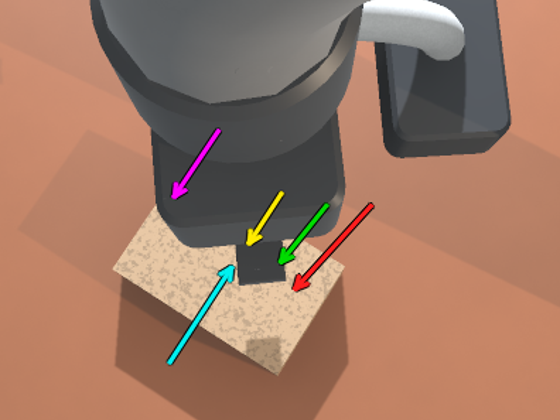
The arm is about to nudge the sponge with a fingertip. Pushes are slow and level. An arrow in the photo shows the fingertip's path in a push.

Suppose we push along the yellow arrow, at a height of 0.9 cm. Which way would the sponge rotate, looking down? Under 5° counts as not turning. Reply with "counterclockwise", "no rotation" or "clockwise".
no rotation
